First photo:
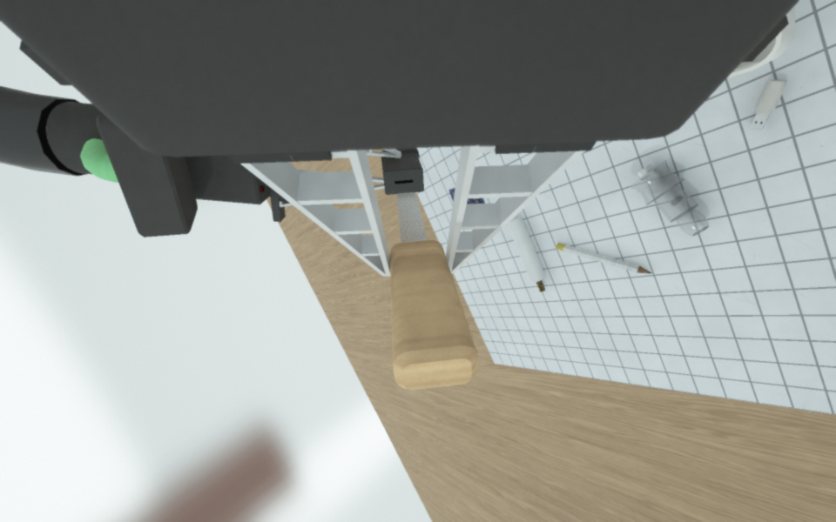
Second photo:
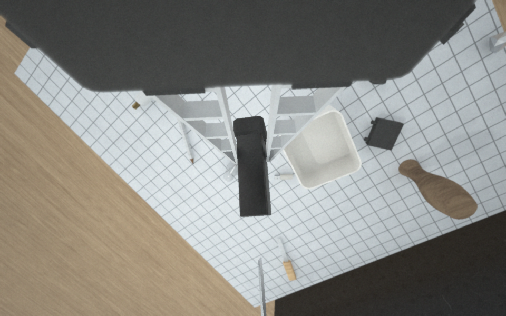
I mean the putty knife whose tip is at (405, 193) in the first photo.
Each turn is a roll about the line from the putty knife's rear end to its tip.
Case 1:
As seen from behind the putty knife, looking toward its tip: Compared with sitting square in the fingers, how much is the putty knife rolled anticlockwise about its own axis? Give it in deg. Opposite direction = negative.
1
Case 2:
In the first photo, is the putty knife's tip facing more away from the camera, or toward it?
Away
